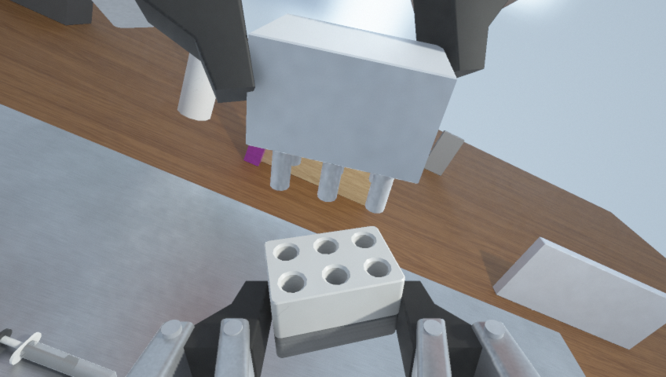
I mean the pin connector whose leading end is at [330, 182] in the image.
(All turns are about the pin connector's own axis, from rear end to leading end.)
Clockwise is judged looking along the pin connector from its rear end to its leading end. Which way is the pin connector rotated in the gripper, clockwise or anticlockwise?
Clockwise
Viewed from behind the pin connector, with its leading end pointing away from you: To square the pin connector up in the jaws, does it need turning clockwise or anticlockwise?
Anticlockwise
